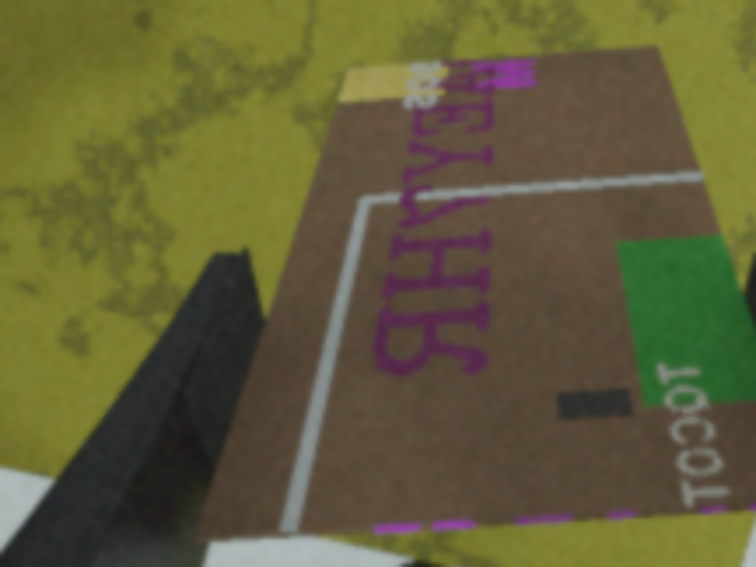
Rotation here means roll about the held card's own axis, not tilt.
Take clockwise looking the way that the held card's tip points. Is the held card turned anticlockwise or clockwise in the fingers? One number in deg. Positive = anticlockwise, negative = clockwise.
6
